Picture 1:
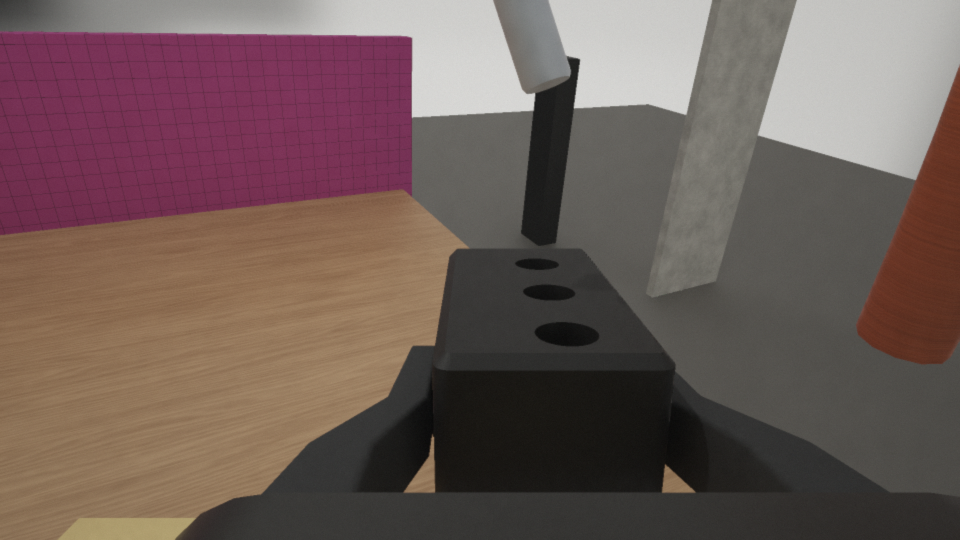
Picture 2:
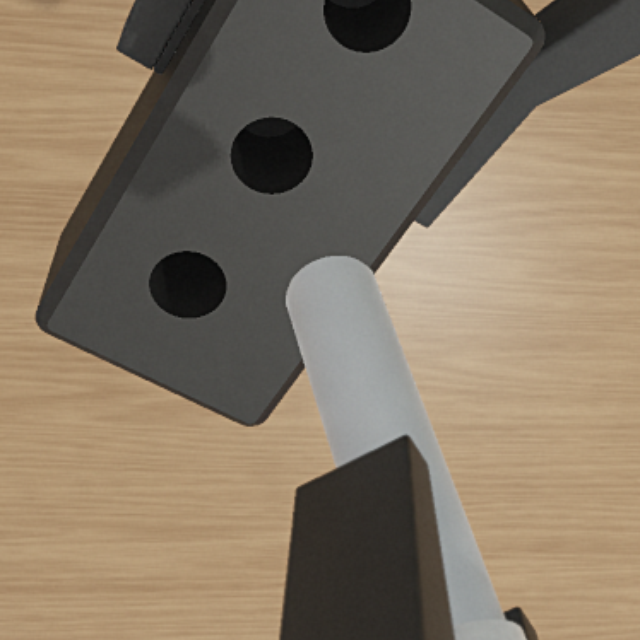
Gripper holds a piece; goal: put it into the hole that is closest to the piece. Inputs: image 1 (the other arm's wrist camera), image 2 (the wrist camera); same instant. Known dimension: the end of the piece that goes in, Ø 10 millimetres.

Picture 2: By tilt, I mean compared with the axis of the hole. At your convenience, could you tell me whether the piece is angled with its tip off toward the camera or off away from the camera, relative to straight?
Toward

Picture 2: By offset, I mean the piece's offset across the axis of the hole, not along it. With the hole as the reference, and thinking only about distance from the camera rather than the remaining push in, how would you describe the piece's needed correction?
Further from the camera

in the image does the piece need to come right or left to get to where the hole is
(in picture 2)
left

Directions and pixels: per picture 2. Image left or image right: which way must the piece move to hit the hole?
Image left

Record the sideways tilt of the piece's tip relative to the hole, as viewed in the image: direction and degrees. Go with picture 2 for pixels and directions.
Left, 10°

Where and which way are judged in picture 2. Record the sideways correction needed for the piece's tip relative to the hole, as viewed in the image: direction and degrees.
Right, 10°
